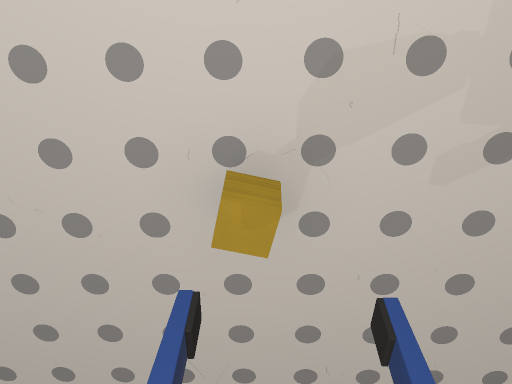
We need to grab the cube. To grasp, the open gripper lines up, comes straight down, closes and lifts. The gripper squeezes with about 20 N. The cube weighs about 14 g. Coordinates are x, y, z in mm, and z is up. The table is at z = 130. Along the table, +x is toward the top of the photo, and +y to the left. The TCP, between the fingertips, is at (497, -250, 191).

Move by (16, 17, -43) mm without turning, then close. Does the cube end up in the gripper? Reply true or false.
true

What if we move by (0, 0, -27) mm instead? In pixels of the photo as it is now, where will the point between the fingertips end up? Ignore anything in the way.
(284, 257)

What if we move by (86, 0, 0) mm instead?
(300, 51)

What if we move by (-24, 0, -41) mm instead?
(281, 277)

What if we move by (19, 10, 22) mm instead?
(255, 319)
